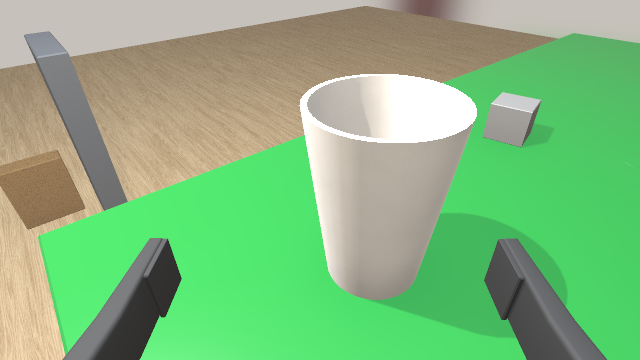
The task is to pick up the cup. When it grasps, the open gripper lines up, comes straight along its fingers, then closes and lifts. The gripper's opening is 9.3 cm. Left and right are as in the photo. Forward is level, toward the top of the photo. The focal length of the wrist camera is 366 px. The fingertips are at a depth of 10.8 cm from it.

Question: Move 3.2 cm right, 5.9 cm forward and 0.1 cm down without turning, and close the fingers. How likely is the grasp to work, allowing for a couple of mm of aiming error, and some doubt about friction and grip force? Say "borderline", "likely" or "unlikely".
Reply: unlikely
